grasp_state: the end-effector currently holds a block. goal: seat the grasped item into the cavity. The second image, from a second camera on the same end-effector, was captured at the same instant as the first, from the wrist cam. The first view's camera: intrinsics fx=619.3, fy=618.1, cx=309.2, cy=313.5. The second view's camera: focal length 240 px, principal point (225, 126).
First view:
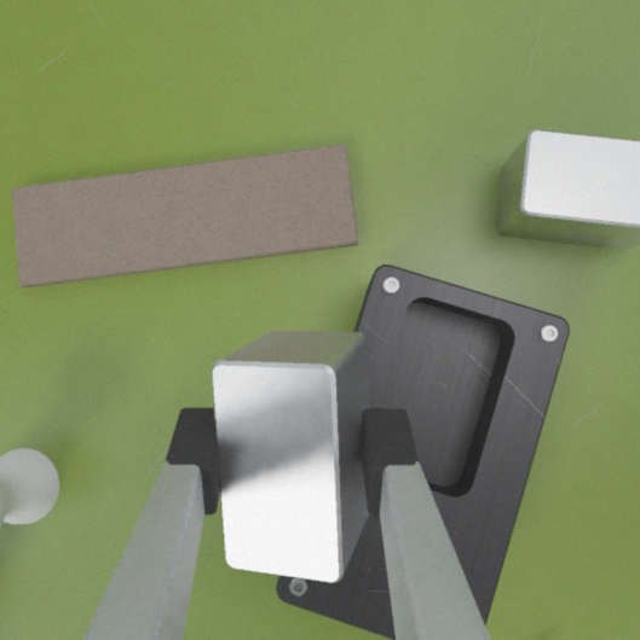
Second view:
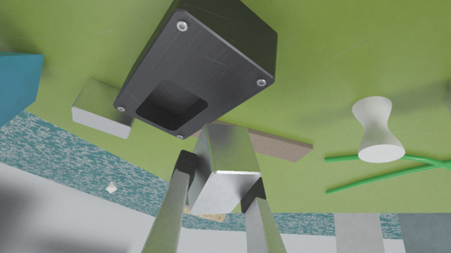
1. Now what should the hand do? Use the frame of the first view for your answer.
Tilt the block's rear end 15° right and 15° up in the image, pivoting on its leading end. Roll it 17° clockwise, as seen from its rear end. Shift the block 31 mm right and 5 mm up in the image. Then push it straight in.

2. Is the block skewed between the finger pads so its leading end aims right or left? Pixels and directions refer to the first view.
right
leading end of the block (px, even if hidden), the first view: (318, 420)
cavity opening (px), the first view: (439, 395)
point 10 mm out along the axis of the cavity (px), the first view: (446, 397)
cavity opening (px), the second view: (169, 109)
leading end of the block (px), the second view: (214, 149)
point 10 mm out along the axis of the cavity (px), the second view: (164, 122)
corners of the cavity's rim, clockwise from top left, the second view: (164, 76), (211, 104), (173, 132), (133, 113)
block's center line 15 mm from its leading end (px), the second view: (218, 171)
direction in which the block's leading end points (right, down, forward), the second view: [-0.18, -0.74, 0.65]
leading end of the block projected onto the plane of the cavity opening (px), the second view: (220, 121)
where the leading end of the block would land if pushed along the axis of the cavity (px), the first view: (320, 414)
